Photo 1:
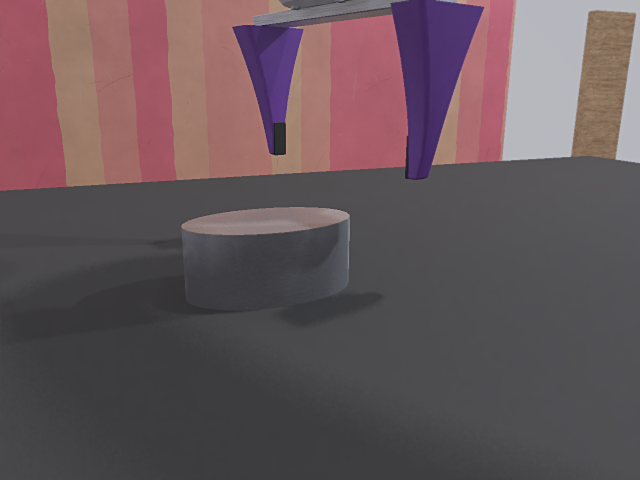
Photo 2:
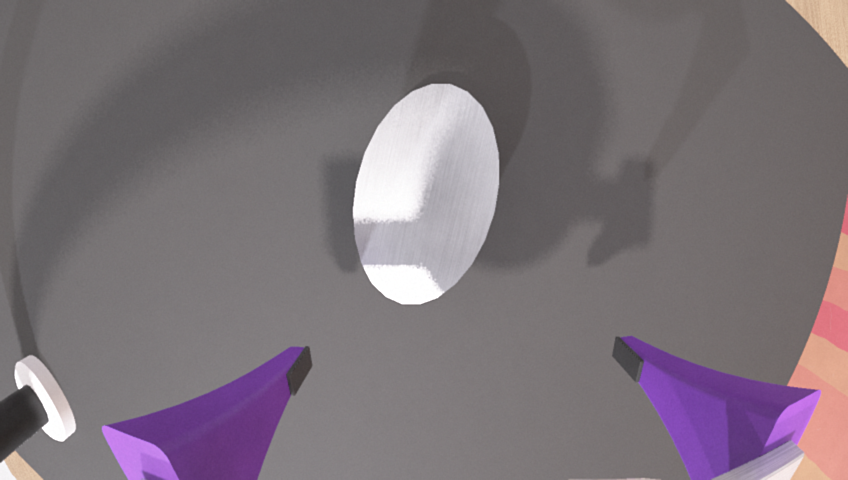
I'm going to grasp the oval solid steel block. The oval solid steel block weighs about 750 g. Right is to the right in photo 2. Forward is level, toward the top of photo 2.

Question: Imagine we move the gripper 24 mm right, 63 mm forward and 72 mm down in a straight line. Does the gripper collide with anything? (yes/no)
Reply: yes
